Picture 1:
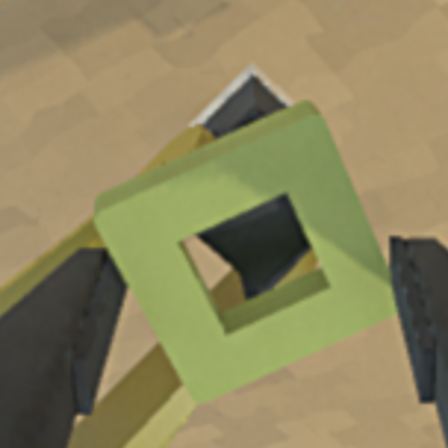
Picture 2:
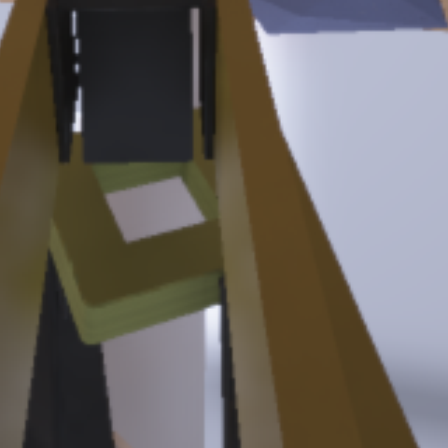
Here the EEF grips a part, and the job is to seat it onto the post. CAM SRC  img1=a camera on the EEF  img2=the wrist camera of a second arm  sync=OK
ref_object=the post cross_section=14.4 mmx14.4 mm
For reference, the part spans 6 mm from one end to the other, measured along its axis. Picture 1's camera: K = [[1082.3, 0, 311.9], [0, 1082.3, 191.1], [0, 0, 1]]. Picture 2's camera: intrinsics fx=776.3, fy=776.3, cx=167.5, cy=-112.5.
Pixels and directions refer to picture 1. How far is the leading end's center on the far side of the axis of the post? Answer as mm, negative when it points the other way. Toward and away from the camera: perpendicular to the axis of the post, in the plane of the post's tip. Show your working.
Picture 1: leading end at (249, 244), post at (258, 228)
Picture 2: leading end at (157, 189), post at (139, 129)
Let g be the gap along the axis, d the offset away from picture 1's camera, and s the offset to the right in picture 1
s ≈ -1.3 mm
In picture 1 it looks 2.2 mm out along the axis: 0.38 g + 0.92 d + 0.01 s = 2.2
In picture 2 it looks 8.3 mm out along the axis: 0.82 g + 0.38 d - 0.43 s = 8.3
Solving: g = 10.3 mm, d = -1.8 mm
Answer: -1.8

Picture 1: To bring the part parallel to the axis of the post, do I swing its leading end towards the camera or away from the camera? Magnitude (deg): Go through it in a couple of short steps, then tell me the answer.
Leading end at (249, 244)
10 mm back along its center line: (259, 277)
If it were straight, that would be at (250, 276)
The difference has a component of 1.9 px away from the camera
At about 7.24 px/mm, that's 1.9 / 7.24 = 0.3 mm
Its back end leans asin(0.3 / 10) = 2° that way, so its leading end points towards the camera
Answer: 2° away

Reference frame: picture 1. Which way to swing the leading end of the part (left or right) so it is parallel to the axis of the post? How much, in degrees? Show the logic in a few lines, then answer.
Leading end at (249, 244)
10 mm back along its center line: (259, 277)
If it were straight, that would be at (250, 276)
The difference has a component of 9.6 px right
At about 7.97 px/mm, that's 9.6 / 7.97 = 1.2 mm
Its back end leans asin(1.2 / 10) = 7° that way, so its leading end points left
Answer: 7° right

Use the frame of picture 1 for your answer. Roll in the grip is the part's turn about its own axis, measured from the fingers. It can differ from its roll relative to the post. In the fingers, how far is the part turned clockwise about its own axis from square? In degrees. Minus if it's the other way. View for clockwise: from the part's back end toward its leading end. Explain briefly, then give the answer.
Across its leading end, its midline runs from (143, 293) to (355, 196)
Square in the fingers, that would run from (132, 256) to (362, 234)
So it's rolled about 21° counterclockwise
Answer: -21

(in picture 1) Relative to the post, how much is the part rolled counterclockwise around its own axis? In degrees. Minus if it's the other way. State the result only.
-22

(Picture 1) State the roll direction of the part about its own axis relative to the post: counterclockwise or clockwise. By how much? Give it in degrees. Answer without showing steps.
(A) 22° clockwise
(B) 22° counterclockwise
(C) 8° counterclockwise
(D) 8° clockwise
A
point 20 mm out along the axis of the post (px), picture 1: (261, 288)
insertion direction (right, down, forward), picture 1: [-0.07, -0.35, 0.93]
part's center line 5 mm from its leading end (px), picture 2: (154, 216)
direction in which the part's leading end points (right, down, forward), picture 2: [0.09, -0.93, -0.37]
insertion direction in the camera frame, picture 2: [-0.01, -0.95, -0.31]
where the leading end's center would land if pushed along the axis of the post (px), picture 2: (155, 127)
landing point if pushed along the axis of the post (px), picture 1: (248, 216)

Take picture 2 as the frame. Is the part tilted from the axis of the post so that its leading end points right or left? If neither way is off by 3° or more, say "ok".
right
